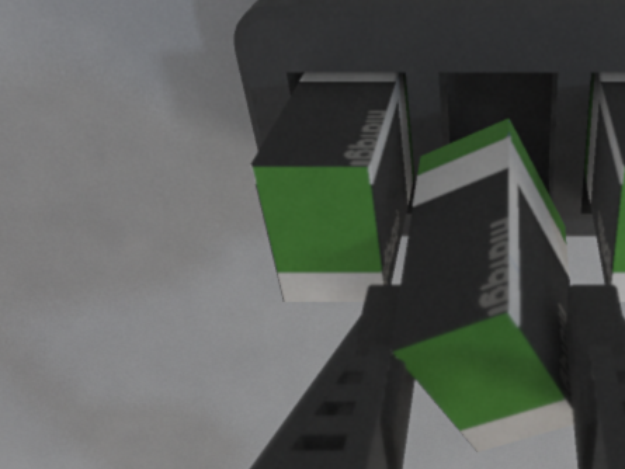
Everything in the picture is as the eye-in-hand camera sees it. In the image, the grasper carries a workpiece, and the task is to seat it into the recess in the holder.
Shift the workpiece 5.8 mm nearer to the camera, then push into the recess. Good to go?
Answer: No. Tilt the workpiece's rear end 5° nearer to the camera, pivoting on its tip. Roll it 25° clockwise, as seen from its rear end. Then make that move, and slide it straight in.
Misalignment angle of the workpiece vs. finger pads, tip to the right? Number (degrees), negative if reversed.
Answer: 0
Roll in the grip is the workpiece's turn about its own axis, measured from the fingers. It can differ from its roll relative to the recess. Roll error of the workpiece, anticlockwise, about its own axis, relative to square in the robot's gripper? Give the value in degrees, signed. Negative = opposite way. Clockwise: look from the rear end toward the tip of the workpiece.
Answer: 25
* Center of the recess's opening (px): [498, 147]
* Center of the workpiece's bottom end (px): [495, 191]
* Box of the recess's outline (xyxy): [438, 71, 558, 214]
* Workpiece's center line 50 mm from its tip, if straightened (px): [491, 345]
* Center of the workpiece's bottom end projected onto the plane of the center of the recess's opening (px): [496, 172]
